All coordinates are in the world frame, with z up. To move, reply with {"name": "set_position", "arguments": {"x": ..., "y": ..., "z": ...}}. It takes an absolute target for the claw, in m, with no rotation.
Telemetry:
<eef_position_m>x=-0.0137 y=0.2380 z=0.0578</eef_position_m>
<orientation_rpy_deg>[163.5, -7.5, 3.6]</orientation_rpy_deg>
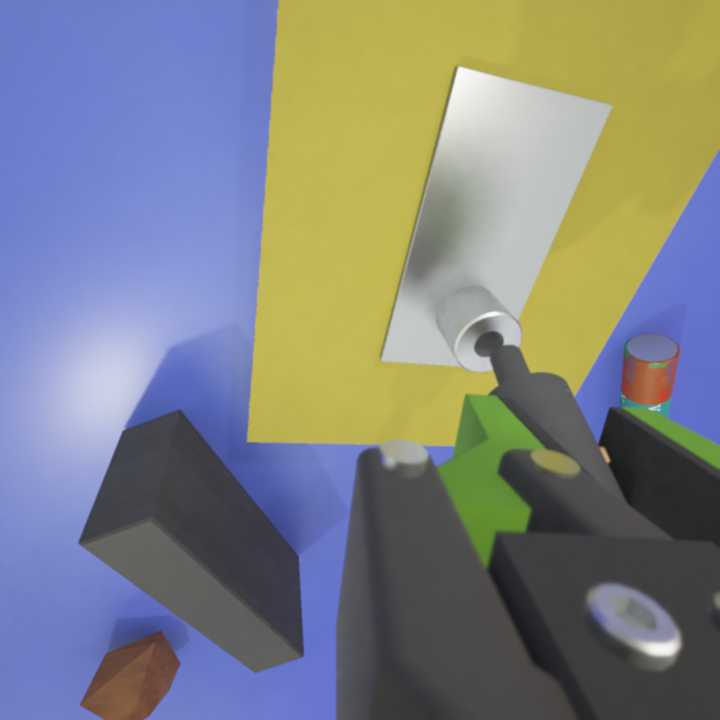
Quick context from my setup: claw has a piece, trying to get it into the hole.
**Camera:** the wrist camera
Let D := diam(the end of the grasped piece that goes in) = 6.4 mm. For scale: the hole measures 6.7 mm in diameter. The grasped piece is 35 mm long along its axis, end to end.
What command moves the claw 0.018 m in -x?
{"name": "set_position", "arguments": {"x": -0.0317, "y": 0.2380, "z": 0.0578}}
